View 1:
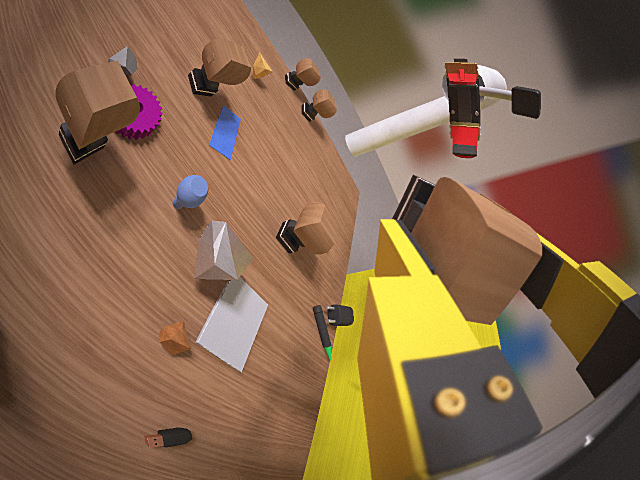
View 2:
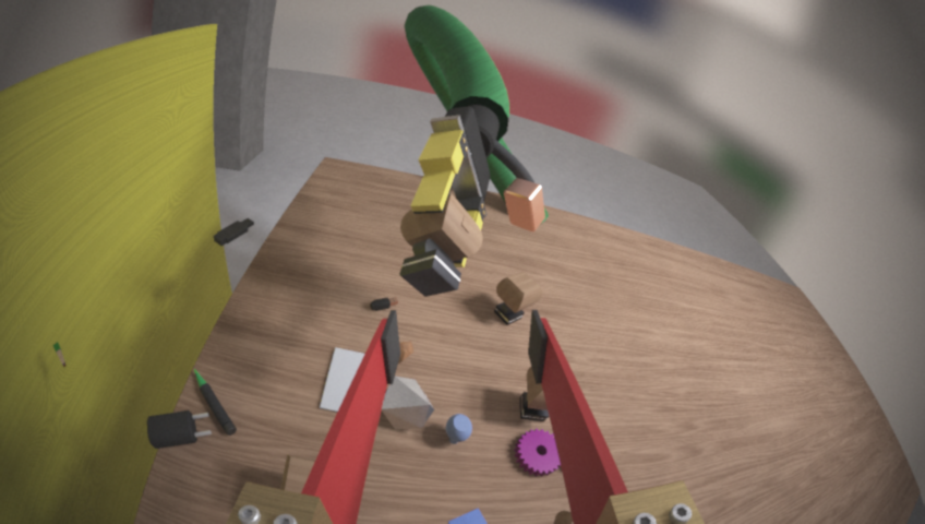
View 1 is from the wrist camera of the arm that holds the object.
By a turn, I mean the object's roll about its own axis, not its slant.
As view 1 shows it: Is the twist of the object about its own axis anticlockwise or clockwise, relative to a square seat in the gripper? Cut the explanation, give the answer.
Clockwise
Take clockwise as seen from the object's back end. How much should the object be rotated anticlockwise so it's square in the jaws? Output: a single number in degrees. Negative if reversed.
19
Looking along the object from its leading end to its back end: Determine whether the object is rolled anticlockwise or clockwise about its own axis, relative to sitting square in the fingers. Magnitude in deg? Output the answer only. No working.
19° anticlockwise
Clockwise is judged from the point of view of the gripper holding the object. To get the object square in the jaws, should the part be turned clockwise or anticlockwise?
Anticlockwise
